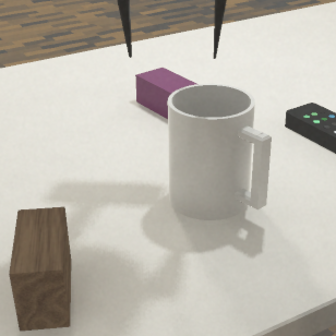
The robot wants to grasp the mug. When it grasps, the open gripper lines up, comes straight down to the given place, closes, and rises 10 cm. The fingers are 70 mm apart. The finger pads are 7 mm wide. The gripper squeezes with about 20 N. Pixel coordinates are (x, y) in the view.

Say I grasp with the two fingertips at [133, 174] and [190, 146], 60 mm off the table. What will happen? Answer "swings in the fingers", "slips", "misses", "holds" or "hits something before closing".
holds
